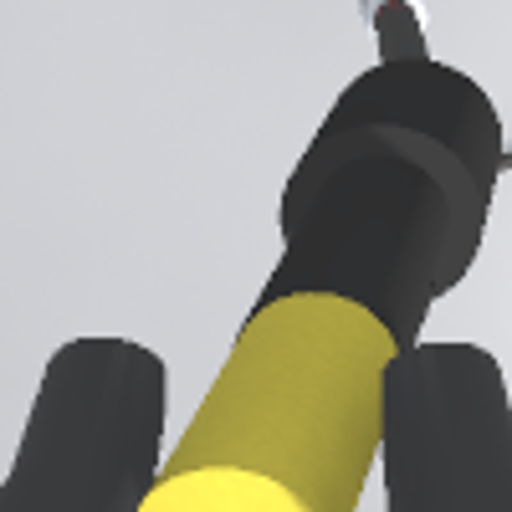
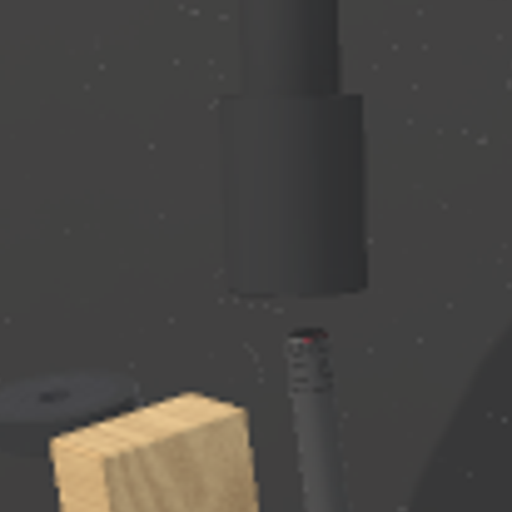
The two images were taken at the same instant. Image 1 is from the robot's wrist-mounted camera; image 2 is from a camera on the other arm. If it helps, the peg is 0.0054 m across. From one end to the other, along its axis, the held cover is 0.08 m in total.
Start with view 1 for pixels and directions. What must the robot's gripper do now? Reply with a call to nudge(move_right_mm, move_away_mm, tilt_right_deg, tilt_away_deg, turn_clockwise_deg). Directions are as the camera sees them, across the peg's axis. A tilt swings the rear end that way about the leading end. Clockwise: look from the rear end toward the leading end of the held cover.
nudge(1.1, -0.9, 10, 3, 0)
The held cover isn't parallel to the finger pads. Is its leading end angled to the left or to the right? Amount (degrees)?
right, 11 degrees
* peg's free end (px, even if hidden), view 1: x=419, y=116
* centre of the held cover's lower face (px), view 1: x=413, y=142
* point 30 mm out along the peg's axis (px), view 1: x=444, y=218
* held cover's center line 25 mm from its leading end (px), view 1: x=377, y=228
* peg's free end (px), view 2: x=306, y=333
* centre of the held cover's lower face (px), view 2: x=296, y=289
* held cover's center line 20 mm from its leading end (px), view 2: x=291, y=120
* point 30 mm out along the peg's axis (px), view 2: x=275, y=84
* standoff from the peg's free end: 5 mm
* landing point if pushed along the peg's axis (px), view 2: x=301, y=331
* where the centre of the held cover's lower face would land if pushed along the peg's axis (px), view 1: x=410, y=126
